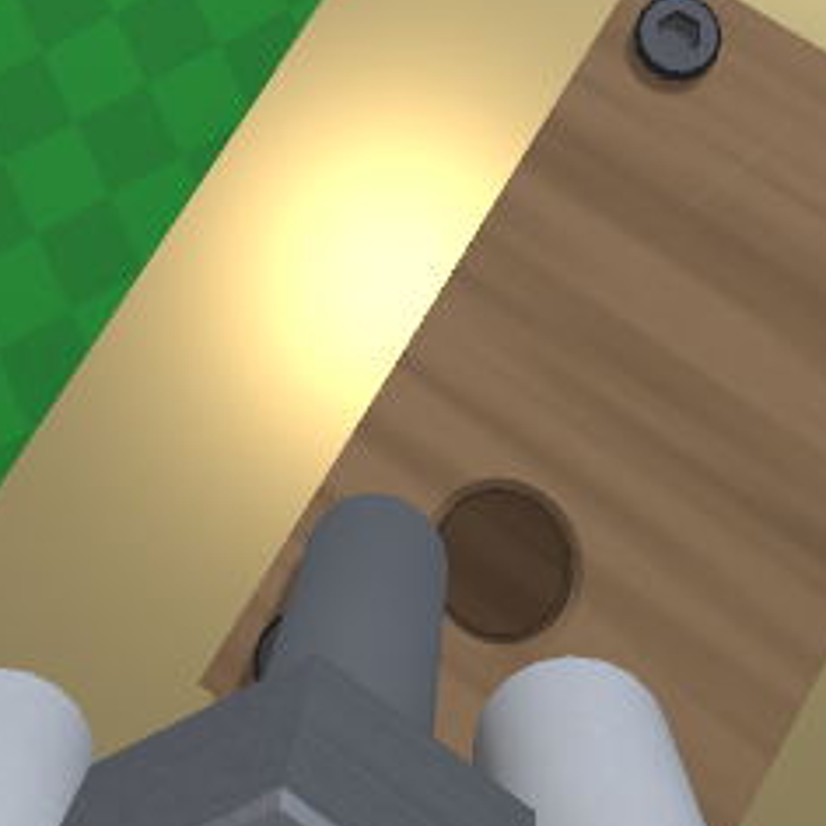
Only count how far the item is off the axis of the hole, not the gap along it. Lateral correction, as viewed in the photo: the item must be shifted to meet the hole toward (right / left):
Right

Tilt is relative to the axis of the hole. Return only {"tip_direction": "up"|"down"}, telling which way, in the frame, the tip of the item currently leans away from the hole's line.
{"tip_direction": "up"}

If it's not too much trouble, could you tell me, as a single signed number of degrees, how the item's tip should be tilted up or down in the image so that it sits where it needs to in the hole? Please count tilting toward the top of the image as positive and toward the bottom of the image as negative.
-15°
